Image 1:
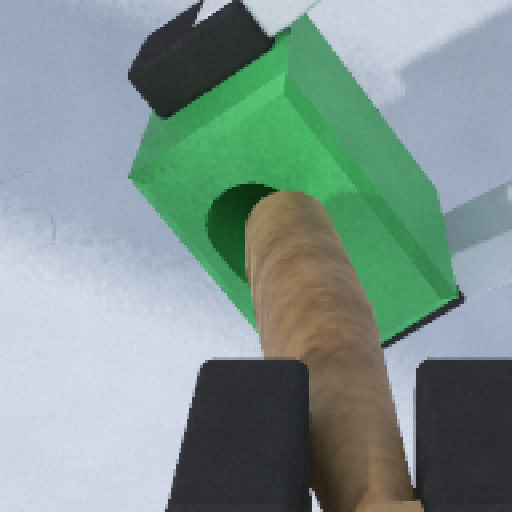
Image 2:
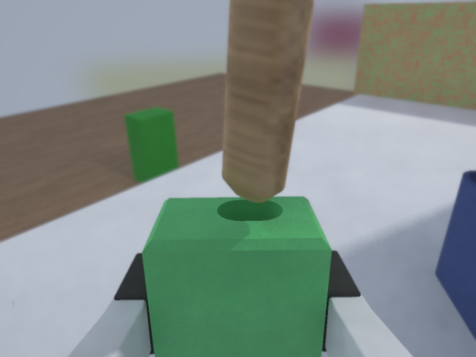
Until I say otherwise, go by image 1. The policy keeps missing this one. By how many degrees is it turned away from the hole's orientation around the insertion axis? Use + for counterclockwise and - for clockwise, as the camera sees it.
-35°
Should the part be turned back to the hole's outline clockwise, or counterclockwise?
counterclockwise
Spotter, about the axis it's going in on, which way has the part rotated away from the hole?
Clockwise
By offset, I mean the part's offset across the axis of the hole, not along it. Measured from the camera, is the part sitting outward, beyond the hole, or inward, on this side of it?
Inward
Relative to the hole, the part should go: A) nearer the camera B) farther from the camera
B
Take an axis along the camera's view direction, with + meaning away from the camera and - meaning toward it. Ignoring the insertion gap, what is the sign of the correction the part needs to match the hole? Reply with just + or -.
+
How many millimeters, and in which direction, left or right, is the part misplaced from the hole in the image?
3.5 mm, right
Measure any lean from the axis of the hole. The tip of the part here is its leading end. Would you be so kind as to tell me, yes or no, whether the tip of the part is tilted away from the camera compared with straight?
Yes
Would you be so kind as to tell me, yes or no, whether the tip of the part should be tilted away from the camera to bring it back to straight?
No
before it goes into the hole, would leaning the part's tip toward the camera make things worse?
no
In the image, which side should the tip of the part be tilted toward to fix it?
Right
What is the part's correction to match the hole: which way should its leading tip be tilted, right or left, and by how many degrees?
Right, 6 degrees
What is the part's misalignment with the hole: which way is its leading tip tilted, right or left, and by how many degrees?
Left, 6 degrees
